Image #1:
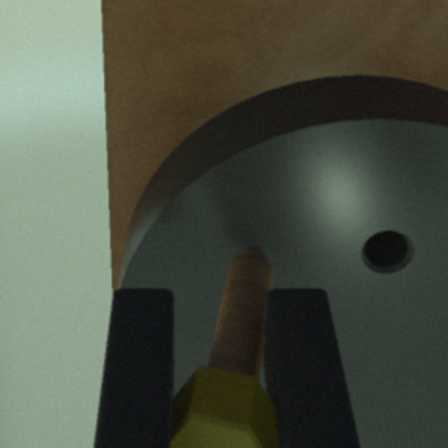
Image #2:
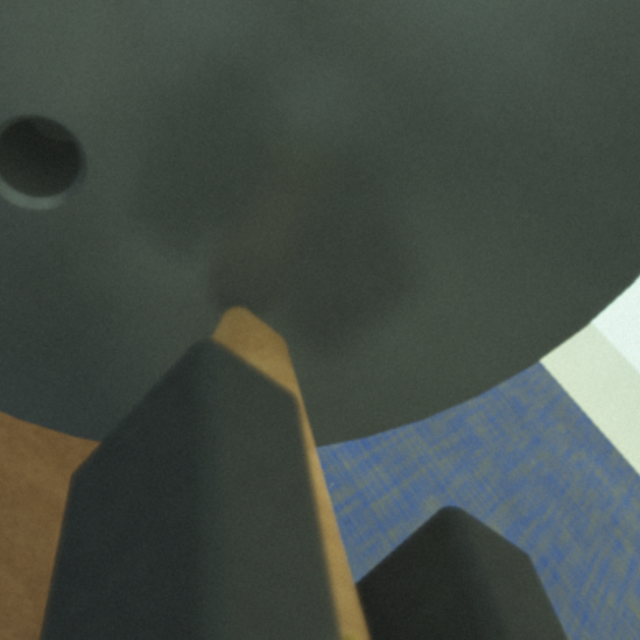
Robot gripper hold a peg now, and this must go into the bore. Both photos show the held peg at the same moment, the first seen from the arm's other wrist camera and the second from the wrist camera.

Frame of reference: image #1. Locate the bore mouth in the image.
(387, 252)

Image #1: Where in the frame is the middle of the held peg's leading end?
(254, 251)

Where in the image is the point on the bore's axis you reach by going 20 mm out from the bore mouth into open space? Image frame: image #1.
(420, 342)

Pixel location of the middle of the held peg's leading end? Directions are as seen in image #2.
(236, 317)

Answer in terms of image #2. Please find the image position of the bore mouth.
(34, 163)

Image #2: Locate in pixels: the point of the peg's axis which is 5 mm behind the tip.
(244, 356)

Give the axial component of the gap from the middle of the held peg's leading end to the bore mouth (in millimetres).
1 mm

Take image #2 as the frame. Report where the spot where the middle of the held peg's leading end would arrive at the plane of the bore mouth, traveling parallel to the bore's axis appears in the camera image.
(236, 312)

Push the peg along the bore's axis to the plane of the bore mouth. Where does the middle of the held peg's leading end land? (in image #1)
(254, 248)

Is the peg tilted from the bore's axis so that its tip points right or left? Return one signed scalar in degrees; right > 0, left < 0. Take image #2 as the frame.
-11

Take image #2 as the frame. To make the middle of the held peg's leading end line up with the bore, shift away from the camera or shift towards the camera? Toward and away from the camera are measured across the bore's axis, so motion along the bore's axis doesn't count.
Towards

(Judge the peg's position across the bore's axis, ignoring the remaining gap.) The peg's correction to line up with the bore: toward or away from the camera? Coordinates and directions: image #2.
Toward

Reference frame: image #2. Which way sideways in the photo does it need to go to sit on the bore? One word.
left

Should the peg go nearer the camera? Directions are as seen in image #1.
No

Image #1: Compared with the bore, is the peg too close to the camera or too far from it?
Too close
